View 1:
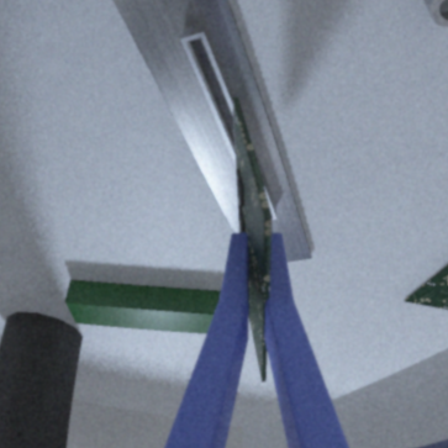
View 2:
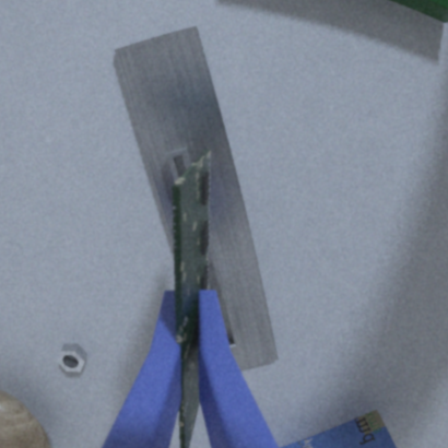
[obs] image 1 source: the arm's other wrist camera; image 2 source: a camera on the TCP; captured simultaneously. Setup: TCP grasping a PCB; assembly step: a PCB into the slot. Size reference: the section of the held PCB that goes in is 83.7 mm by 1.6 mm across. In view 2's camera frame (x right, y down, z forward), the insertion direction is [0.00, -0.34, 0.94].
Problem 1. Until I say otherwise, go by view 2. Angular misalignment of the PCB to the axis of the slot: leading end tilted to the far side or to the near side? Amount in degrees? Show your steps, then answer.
If it were straight, the PCB would be seen about 26° from end-on
It's seen about 29° from end-on
Its tail end leans 29 - 26 = 3° to the far side, so its leading end points to the near side
Final answer: 3° to the near side
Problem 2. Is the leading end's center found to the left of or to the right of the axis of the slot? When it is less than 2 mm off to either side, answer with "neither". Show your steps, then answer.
Leading end at (206, 277), slot at (207, 261)
Gap along the axis ≈ 26.0 mm
Pushed straight in, it lands at (203, 248)
Its miss has a component of 2.3 px left
Scale that way ≈ 2.54 px/mm
Offset = 2.3 / 2.54 = 0.9 mm
Final answer: neither
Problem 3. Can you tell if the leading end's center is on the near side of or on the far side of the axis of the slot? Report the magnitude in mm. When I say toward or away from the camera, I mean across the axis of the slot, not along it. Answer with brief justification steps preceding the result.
View 2: leading end at (206, 277), slot at (207, 261)
View 1: leading end at (240, 208), slot at (237, 143)
Let g be the gap along the axis, d the offset away from view 2's camera, and s the offset to the right in view 2
s ≈ -0.9 mm
In view 2 it looks 5.2 mm out along the axis: 0.4 g + 0.92 d + 0.01 s = 5.2
In view 1 it looks 20.9 mm out along the axis: 0.65 g - 0.75 d + 0.12 s = 20.9
Solving: g = 25.9 mm, d = -5.6 mm
Final answer: 5.6 mm to the near side
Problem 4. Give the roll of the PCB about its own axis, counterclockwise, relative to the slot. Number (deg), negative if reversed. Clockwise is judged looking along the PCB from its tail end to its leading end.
-16
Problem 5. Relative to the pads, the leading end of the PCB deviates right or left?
Right
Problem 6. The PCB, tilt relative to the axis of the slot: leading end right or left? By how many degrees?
10° right
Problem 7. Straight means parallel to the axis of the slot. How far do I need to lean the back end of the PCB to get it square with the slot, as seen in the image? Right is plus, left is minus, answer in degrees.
10°
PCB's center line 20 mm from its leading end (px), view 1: (250, 256)
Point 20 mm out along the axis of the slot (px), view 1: (235, 183)
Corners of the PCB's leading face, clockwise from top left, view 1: (232, 103), (238, 102), (245, 278), (241, 279)
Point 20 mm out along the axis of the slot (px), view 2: (209, 284)
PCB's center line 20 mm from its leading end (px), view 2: (196, 310)
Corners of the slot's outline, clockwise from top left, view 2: (173, 159), (182, 156), (234, 344), (227, 346)
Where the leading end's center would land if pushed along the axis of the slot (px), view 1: (241, 154)
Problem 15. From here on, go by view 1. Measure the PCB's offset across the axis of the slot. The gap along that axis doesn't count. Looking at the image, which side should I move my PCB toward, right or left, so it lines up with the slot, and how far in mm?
Left, 1.8 mm
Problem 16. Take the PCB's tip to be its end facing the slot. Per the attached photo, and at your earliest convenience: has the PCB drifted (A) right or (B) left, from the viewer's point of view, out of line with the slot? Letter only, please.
A
